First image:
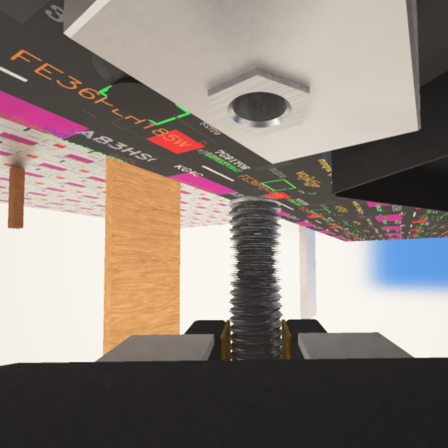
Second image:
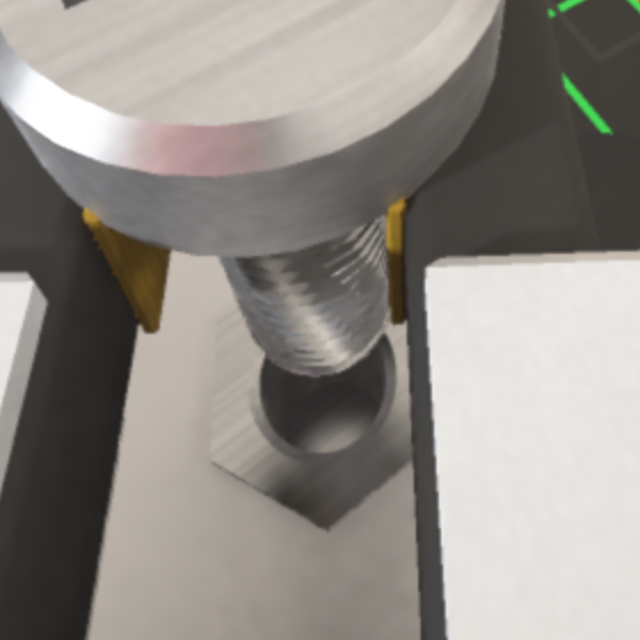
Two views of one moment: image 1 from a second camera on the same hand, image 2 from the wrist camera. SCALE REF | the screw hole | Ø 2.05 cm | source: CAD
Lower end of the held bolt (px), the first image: [255, 201]
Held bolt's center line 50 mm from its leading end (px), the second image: [279, 104]
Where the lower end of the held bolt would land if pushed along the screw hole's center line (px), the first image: [254, 112]
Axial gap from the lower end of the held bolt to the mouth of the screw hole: 34 mm
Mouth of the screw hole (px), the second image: [321, 375]
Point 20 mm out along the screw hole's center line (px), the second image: [312, 335]
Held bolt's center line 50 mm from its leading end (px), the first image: [256, 338]
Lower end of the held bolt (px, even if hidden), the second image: [318, 296]
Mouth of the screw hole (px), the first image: [259, 111]

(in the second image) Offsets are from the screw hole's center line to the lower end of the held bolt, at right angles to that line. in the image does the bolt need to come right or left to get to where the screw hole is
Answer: left

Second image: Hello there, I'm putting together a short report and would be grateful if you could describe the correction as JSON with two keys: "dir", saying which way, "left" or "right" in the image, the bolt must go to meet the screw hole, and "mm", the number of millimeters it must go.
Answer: {"dir": "left", "mm": 2}
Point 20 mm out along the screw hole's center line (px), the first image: [260, 164]

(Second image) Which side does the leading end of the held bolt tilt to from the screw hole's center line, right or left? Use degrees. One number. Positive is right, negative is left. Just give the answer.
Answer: 0

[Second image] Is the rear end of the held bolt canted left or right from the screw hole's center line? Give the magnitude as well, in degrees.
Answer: 0°
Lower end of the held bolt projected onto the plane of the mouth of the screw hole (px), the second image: [334, 370]

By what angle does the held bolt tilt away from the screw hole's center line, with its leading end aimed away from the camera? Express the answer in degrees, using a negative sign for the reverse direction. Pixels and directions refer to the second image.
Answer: 0

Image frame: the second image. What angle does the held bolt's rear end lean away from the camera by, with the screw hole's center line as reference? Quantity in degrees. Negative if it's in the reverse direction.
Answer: 0

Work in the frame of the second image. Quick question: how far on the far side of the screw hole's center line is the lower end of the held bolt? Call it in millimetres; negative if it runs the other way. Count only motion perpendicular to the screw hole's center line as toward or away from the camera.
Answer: 0
